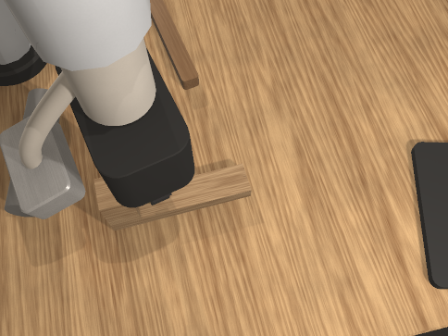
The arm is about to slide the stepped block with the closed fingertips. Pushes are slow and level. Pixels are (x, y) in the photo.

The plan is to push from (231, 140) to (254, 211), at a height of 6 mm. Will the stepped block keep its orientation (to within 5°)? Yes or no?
No
